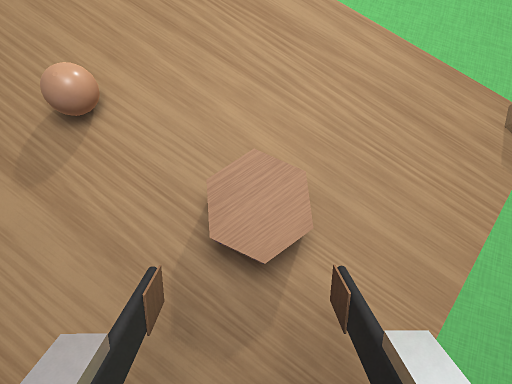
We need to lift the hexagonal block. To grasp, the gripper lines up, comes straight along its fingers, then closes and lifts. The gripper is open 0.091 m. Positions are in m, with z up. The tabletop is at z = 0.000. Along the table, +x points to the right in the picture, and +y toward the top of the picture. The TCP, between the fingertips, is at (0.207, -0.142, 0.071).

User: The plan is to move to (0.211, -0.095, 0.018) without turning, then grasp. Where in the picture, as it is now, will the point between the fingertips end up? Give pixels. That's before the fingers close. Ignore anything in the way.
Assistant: (253, 212)

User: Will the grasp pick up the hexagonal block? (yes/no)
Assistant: yes

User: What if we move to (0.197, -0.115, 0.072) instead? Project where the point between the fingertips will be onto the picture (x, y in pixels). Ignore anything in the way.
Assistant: (230, 232)

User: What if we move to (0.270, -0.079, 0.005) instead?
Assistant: (326, 196)
